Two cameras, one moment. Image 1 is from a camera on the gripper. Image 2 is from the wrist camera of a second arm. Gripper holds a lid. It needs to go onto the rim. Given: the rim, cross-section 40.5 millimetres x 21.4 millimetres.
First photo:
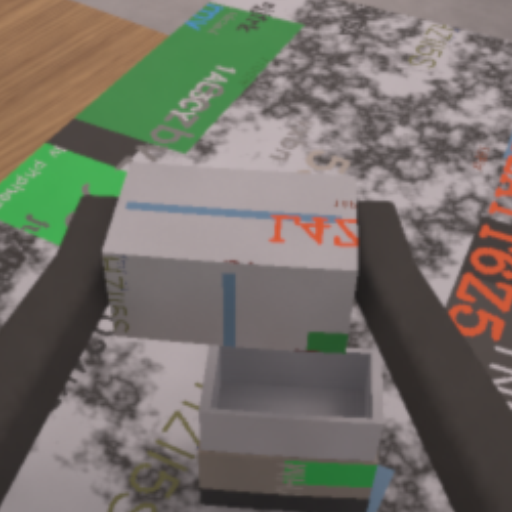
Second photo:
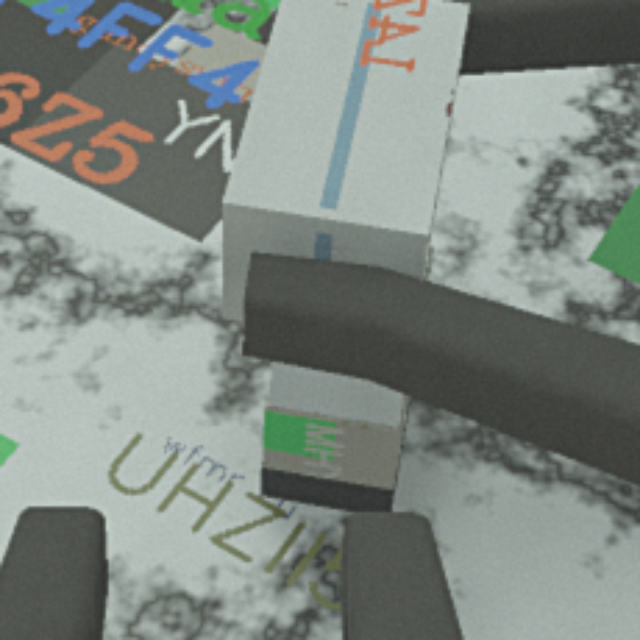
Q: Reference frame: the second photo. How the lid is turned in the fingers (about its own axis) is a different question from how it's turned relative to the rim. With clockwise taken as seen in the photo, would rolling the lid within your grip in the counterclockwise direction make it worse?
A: No

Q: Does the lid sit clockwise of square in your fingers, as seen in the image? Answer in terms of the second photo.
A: Yes

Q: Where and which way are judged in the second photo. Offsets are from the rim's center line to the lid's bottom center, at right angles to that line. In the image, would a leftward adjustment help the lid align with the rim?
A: No

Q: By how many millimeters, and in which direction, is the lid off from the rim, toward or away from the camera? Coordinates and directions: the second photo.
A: 13.1 mm toward the camera

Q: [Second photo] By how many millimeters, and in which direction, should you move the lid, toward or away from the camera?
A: 13.1 mm away from the camera

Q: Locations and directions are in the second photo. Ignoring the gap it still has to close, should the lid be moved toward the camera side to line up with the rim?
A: No
